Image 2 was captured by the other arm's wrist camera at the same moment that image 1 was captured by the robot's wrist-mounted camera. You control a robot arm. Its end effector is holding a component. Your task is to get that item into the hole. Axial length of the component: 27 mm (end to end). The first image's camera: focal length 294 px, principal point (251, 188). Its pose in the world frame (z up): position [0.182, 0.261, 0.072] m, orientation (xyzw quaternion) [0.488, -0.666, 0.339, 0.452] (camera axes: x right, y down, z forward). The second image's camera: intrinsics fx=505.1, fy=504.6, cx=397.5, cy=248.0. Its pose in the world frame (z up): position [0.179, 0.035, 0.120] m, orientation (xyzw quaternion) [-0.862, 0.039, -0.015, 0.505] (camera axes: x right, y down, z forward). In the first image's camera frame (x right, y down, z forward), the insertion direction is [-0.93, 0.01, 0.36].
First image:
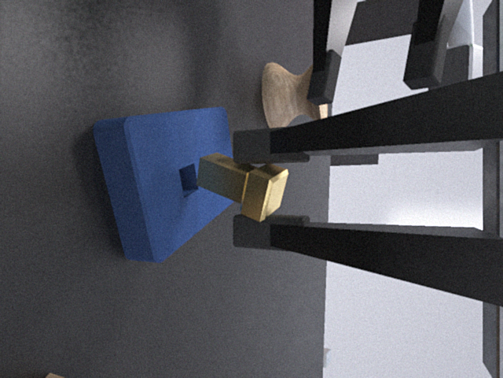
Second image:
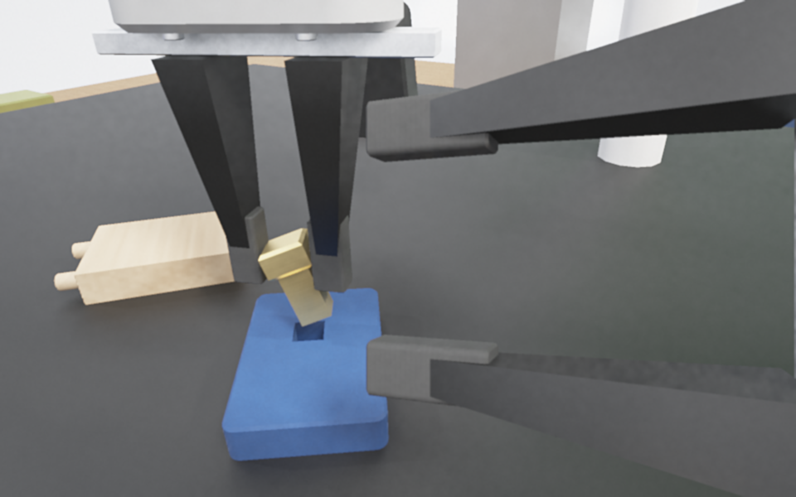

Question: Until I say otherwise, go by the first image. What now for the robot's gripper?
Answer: Swing the component's rear end 20.4 deg up in the image and 2.9 deg away from the camera, pivoting on its tip. Shift the component 3.9 mm down in the image. Then push it straight in.
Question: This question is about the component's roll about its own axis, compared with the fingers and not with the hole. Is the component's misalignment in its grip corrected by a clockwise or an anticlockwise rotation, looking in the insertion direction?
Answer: Clockwise
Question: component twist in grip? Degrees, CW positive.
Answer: -16.8°
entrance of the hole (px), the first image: (189, 180)
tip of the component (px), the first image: (206, 168)
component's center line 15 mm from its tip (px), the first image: (243, 182)
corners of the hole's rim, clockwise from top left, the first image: (178, 169), (194, 162), (198, 189), (184, 198)
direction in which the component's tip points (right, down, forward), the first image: [-0.87, -0.34, 0.36]
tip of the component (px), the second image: (318, 313)
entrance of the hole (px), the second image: (308, 330)
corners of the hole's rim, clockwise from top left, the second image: (294, 322), (324, 320), (323, 339), (291, 341)
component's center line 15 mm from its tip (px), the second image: (299, 275)
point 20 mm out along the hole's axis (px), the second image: (302, 281)
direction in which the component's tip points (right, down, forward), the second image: [0.35, 0.86, 0.37]
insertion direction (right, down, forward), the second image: [0.01, 0.87, 0.49]
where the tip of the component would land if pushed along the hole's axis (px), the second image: (320, 331)
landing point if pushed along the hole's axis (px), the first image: (188, 169)
